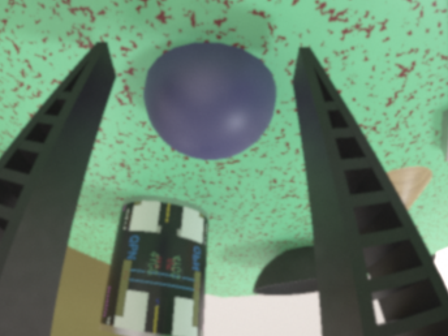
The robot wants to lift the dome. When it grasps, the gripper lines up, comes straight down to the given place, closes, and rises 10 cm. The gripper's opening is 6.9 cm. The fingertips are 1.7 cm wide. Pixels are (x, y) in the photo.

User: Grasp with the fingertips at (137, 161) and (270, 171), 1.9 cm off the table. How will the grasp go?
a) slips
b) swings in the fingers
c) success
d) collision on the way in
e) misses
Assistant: e
